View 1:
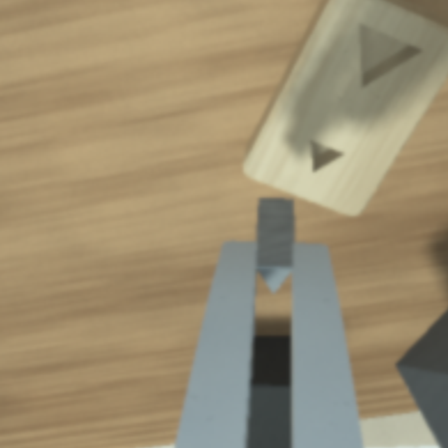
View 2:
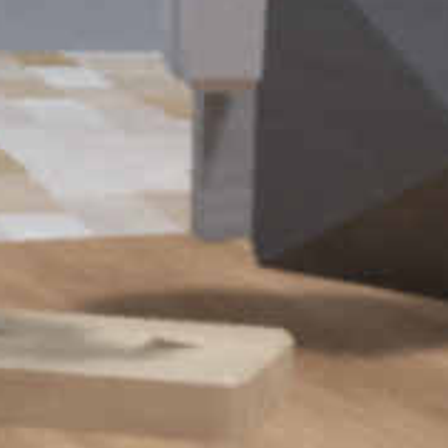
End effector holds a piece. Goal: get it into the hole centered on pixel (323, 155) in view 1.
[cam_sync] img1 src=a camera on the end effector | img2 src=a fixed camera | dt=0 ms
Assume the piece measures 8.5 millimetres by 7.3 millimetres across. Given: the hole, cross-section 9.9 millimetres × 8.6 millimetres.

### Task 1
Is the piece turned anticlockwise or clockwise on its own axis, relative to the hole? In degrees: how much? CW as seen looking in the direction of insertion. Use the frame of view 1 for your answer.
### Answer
23° anticlockwise
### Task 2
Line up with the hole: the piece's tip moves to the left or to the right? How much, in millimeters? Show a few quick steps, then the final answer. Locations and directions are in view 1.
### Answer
Leading end at [276, 205], hole at [323, 155]
Gap along the axis ≈ 16.4 mm
Pushed straight in, it lands at [275, 168]
Its miss has a component of 48.0 px to the left
Scale that way ≈ 3.95 px/mm
Offset = 48.0 / 3.95 = 12.2 mm
So: 12.2 mm right
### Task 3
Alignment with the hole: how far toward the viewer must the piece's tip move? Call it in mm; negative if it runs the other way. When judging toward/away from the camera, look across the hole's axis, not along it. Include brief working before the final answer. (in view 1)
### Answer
View 1: leading end at [276, 205], hole at [323, 155]
View 2: leading end at [213, 238], hole at [165, 345]
Let g be the gap along the axis, d the offset away from view 1's camera, and s the offset to the right in view 1
s ≈ -12.2 mm
In view 1 it looks 10.6 mm out along the axis: 0.53 g + 0.85 d + 0.05 s = 10.6
In view 2 it looks 13.9 mm out along the axis: 0.98 g + 0.05 d + 0.19 s = 13.9
Solving: g = 16.4 mm, d = 3.0 mm
So: 3.0
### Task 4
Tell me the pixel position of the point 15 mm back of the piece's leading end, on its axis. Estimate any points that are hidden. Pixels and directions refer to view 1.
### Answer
[275, 244]
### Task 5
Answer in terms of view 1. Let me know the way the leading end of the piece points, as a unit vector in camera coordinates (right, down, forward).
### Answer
[0.04, -0.49, 0.87]
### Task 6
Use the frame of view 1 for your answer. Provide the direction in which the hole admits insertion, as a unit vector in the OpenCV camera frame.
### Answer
[0.02, -0.49, 0.87]
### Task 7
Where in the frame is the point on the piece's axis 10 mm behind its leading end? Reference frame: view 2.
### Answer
[215, 161]
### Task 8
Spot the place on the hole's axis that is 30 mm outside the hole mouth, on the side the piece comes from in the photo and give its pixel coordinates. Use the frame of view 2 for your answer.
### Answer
[171, 121]
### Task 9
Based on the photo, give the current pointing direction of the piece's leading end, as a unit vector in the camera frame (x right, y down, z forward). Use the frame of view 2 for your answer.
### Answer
[0.00, 0.96, 0.28]
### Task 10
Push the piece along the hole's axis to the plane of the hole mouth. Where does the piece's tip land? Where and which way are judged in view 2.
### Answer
[209, 362]
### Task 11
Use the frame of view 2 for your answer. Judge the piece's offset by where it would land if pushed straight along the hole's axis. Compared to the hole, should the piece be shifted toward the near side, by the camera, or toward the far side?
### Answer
Toward the far side, 11.0 mm.
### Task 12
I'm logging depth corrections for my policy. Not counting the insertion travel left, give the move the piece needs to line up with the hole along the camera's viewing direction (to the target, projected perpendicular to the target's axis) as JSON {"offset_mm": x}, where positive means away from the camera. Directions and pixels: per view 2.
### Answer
{"offset_mm": 11.0}
